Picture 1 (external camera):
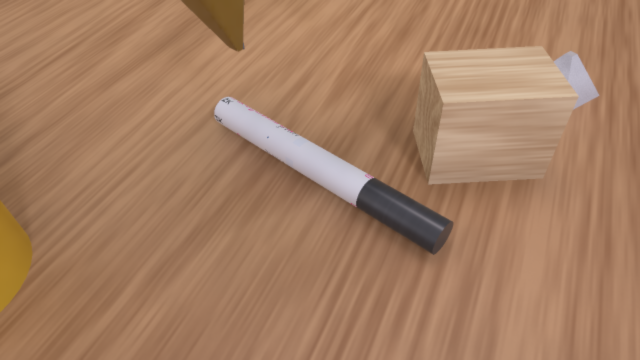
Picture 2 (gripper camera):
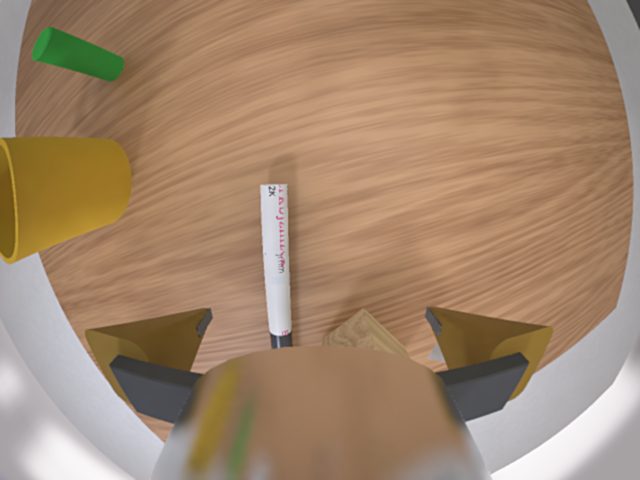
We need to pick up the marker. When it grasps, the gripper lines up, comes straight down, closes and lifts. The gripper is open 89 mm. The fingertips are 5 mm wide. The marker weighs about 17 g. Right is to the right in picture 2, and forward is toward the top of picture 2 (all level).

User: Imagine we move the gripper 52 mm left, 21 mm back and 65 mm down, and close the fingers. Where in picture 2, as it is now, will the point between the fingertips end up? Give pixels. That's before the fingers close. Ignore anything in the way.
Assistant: [242, 289]

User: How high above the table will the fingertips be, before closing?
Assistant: 7 mm

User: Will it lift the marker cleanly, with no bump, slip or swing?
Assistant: Yes.

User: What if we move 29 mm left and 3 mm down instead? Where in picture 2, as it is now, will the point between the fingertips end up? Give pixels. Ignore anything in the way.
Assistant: [247, 310]

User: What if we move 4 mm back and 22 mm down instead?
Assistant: [318, 298]

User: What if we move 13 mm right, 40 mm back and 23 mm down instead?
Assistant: [342, 353]

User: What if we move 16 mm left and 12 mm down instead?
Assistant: [282, 301]

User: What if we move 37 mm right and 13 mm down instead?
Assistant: [400, 298]

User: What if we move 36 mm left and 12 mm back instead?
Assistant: [234, 337]
